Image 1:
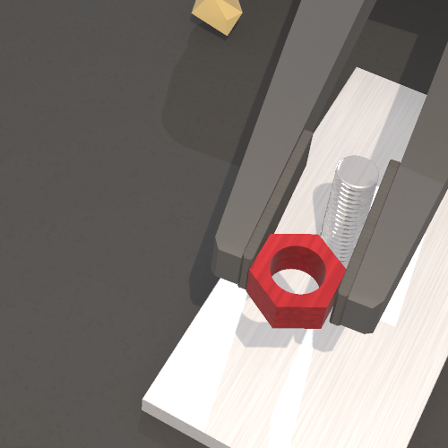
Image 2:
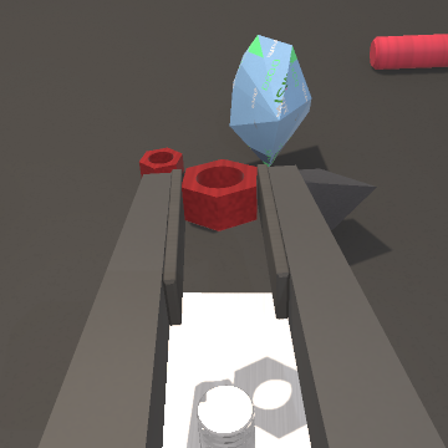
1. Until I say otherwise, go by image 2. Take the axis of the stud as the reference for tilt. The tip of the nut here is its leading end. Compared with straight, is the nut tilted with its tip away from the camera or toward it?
It's tilted with its tip toward the camera.
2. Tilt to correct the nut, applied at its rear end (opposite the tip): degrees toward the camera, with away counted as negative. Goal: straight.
4°
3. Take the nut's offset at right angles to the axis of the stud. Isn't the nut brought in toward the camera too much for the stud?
No
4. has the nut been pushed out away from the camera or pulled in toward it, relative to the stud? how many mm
pushed out away from the camera, 44.2 mm
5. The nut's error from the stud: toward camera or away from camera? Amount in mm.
Away from camera, 44.2 mm.
